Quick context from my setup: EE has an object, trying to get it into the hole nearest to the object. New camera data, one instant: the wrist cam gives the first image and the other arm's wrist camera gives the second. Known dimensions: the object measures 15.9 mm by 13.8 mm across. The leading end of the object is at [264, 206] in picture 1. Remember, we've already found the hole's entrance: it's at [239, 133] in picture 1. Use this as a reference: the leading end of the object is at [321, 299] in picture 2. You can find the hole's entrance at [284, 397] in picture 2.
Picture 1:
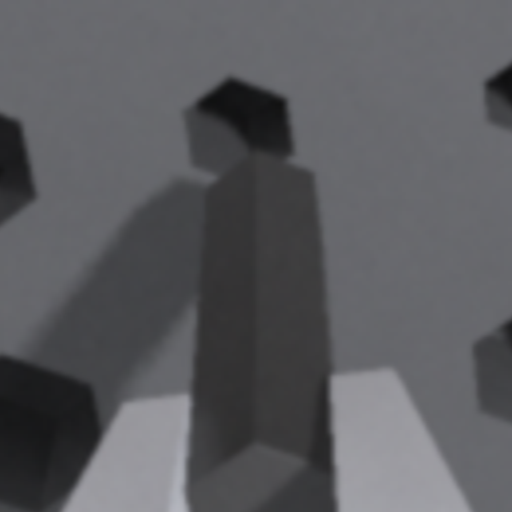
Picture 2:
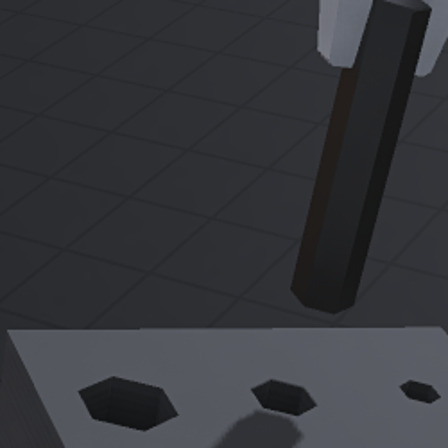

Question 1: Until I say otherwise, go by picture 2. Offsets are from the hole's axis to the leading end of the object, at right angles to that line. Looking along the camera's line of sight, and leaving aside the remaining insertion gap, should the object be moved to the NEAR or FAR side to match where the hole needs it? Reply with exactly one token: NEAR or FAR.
NEAR
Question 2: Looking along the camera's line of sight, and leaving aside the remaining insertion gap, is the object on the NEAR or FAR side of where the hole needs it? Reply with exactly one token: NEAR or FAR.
FAR
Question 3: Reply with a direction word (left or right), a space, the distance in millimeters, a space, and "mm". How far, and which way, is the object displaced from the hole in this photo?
right 3.2 mm
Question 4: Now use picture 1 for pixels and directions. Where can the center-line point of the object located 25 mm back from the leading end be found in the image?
[265, 287]
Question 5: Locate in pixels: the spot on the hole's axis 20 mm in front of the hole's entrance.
[237, 184]
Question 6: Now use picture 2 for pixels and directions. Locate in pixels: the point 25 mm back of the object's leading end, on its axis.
[344, 206]
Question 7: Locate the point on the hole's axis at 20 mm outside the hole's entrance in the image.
[300, 329]
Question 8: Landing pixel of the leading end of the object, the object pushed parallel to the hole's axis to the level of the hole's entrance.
[297, 397]
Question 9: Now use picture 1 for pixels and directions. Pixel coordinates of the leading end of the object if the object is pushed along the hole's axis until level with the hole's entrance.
[264, 131]
